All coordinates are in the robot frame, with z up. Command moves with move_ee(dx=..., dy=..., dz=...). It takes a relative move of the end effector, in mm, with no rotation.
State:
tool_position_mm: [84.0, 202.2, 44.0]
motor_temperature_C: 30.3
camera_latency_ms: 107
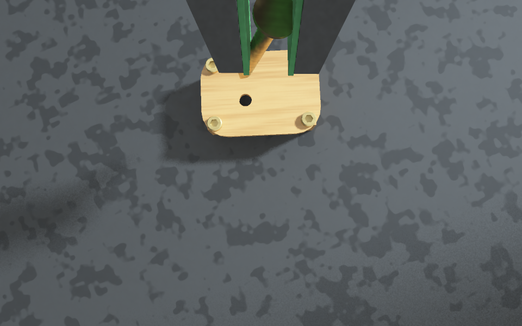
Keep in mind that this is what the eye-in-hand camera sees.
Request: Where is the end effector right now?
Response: [84.0, 202.2, 44.0]
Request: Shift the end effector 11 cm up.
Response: move_ee(dx=0.0, dy=0.0, dz=110.0)
